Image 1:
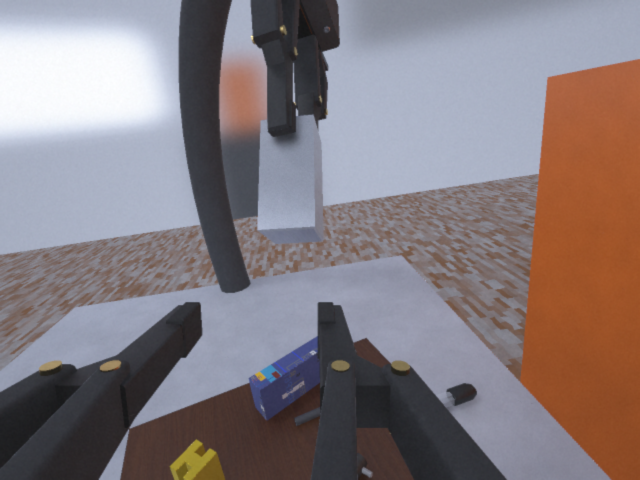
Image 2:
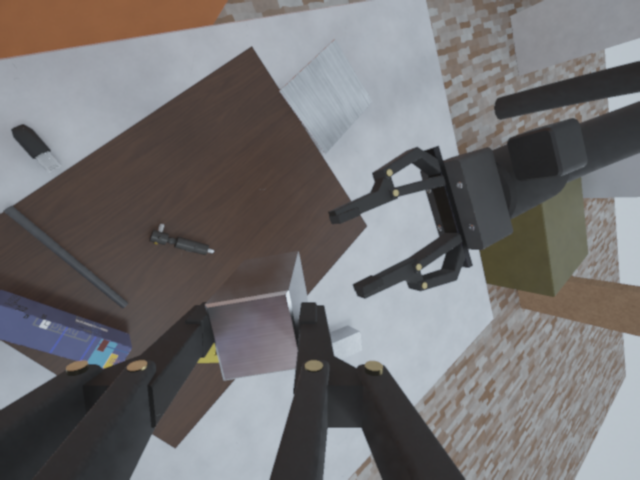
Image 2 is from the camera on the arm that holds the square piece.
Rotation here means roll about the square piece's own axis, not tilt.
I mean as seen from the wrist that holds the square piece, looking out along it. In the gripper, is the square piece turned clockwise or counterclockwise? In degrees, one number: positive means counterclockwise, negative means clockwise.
+10

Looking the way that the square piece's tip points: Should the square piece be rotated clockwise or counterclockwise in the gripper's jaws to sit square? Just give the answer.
Clockwise

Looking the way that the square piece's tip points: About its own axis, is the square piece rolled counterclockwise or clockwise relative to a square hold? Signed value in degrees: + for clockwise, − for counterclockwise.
-10
